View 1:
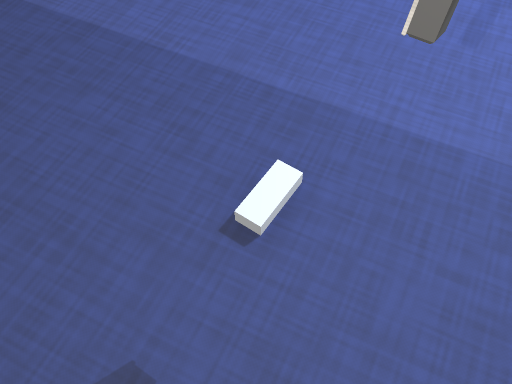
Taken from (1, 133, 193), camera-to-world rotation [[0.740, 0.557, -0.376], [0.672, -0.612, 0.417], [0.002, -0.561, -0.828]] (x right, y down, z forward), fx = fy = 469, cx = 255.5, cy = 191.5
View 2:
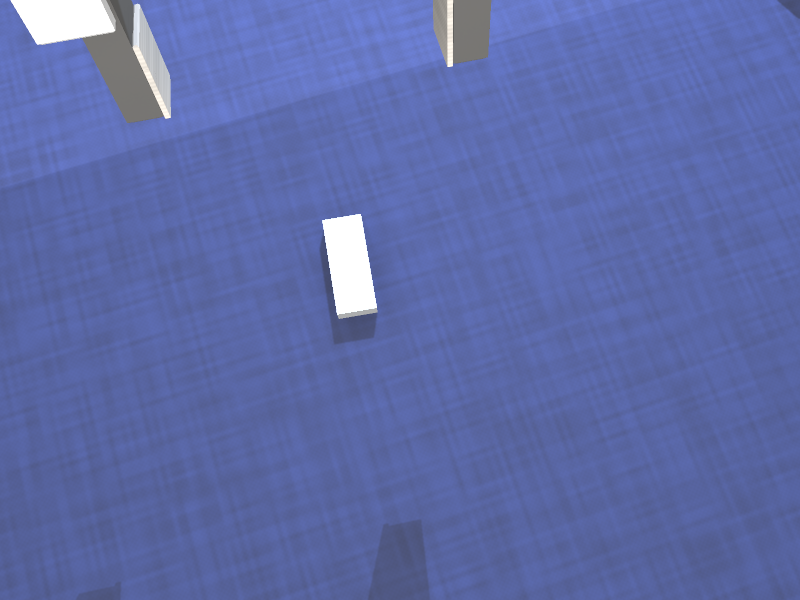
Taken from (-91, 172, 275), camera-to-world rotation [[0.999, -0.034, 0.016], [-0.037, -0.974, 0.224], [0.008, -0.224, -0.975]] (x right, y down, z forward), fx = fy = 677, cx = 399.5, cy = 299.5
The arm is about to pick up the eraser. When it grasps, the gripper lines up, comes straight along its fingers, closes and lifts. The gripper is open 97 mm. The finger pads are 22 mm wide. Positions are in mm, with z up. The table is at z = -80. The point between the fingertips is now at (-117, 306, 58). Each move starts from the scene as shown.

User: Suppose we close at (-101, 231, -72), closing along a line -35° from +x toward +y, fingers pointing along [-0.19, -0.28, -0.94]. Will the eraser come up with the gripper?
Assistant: No.

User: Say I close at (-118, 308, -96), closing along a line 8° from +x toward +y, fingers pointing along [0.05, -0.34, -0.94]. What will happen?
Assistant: A finger hits the table on the way in.

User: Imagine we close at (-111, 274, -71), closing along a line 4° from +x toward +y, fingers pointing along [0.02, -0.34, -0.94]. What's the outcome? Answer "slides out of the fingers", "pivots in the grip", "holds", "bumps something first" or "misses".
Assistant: holds
